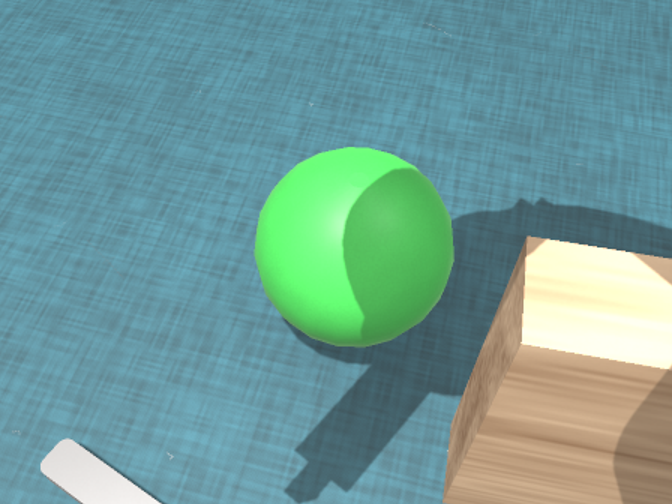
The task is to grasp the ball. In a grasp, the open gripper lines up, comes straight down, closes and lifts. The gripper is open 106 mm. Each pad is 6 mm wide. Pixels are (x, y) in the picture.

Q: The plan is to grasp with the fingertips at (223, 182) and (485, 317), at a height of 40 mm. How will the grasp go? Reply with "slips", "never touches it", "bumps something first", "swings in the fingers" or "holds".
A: holds
